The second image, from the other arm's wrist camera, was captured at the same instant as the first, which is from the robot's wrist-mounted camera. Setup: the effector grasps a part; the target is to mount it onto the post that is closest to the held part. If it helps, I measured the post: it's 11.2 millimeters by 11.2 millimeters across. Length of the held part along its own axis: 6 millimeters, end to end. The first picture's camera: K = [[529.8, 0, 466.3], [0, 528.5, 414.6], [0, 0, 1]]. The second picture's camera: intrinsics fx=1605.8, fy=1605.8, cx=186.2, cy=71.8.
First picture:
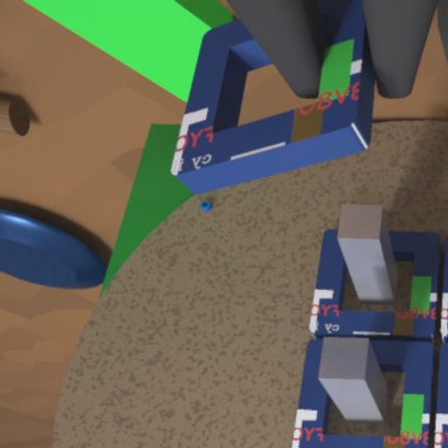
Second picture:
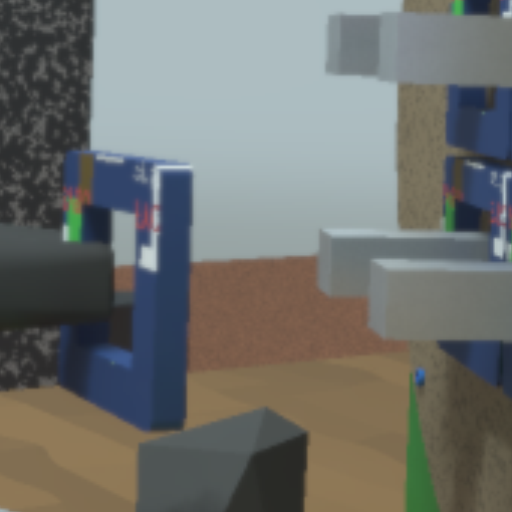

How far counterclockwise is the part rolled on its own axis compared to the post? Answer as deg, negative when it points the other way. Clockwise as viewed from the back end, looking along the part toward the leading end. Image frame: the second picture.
1.9
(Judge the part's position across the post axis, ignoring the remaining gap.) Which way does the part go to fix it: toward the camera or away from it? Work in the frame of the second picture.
Away from the camera, 6.8 mm.
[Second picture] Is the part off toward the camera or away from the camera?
toward the camera
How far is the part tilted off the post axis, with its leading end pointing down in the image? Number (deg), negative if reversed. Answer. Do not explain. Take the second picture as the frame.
-2.3
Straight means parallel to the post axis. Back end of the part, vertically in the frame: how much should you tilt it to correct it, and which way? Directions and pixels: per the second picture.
2.3°, up
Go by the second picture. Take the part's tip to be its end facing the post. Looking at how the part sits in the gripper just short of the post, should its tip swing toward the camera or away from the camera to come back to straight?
Its tip should swing 17.0° toward the camera.
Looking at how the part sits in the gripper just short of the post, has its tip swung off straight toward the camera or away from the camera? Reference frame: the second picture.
Its tip has swung 17.0° away from the camera.
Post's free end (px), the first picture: [360, 221]
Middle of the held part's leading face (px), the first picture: [288, 98]
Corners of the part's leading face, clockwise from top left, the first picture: [222, 55], [382, 0], [370, 150], [192, 197]
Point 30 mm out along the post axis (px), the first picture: [334, 128]
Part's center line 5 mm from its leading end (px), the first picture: [272, 75]
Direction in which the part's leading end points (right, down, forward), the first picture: [0.29, 0.32, 0.90]
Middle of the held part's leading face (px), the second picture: [138, 281]
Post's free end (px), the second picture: [377, 298]
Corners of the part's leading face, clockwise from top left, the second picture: [97, 150], [194, 164], [186, 433], [89, 384]
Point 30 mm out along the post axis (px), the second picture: [194, 295]
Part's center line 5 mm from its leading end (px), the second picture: [108, 282]
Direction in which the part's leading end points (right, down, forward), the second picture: [0.91, 0.03, 0.41]
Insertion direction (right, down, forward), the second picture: [0.99, 0.03, 0.13]
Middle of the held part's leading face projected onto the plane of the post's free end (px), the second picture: [388, 286]
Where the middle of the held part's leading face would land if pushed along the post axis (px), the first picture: [335, 229]
